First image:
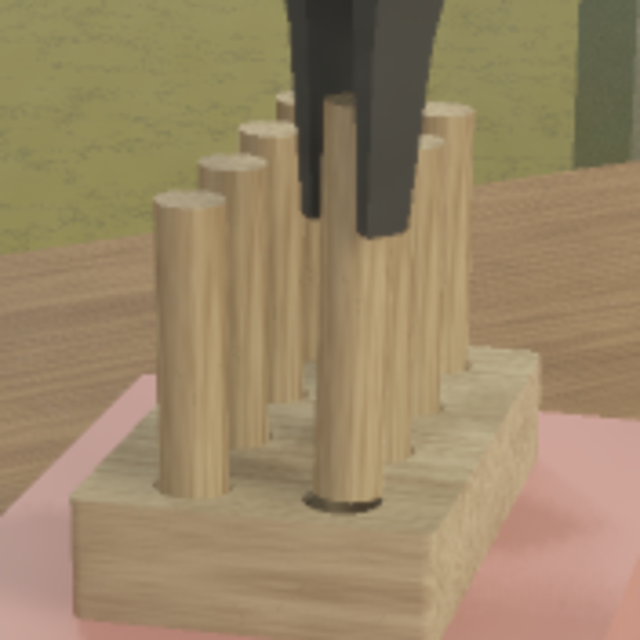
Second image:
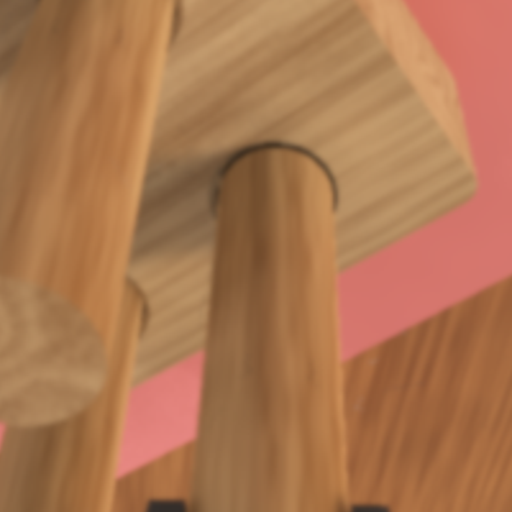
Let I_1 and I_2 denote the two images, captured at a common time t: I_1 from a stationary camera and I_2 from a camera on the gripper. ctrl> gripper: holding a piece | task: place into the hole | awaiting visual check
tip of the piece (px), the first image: (347,491)
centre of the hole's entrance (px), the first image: (342,499)
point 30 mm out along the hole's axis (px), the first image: (343,368)
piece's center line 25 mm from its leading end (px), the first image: (351,381)
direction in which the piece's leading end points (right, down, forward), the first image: [-0.08, 0.92, 0.38]
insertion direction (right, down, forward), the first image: [-0.06, 0.91, 0.40]
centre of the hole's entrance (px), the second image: (273,198)
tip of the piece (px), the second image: (275,199)
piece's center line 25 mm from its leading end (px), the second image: (273,311)
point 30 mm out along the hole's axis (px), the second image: (269,341)
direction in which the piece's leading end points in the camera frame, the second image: [0.03, -0.66, 0.75]
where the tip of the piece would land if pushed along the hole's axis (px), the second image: (276,191)
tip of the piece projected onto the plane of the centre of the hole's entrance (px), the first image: (347,499)

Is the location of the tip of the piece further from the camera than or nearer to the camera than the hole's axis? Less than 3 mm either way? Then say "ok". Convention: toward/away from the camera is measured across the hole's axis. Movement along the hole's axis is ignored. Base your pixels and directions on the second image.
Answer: ok

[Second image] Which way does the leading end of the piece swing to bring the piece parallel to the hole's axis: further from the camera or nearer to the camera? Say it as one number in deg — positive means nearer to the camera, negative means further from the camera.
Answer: 2

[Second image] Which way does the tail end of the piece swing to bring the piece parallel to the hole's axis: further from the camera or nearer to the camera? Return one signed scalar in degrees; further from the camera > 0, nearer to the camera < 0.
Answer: 2
